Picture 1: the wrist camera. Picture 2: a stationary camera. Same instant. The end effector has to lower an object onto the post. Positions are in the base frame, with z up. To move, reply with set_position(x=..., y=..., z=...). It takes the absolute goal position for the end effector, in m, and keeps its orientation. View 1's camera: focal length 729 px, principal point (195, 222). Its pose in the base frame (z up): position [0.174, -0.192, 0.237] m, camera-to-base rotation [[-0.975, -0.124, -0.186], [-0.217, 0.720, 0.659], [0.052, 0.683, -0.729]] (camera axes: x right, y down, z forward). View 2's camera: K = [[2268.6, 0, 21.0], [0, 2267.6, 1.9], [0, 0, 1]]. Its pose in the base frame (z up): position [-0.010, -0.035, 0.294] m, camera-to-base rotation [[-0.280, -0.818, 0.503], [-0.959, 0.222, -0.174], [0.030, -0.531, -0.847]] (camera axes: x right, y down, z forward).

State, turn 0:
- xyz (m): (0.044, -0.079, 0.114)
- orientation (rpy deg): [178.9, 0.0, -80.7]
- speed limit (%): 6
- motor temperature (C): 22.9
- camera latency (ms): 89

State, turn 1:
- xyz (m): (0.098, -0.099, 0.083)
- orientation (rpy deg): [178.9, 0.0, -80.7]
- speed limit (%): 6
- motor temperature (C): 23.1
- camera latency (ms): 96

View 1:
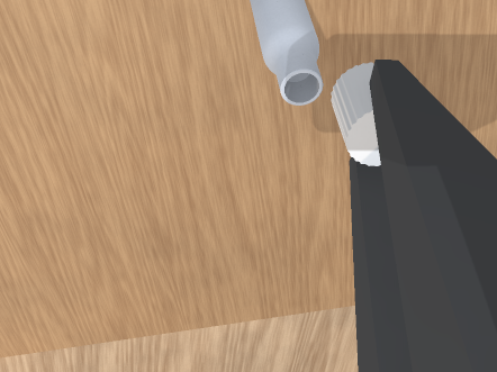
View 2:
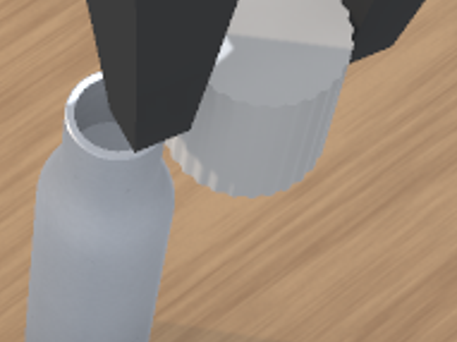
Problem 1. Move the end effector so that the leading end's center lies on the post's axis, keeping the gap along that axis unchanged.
set_position(x=0.110, y=-0.089, z=0.083)
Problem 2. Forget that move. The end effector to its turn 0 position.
set_position(x=0.044, y=-0.079, z=0.114)
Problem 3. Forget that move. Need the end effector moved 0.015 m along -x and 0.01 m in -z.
set_position(x=0.083, y=-0.099, z=0.073)
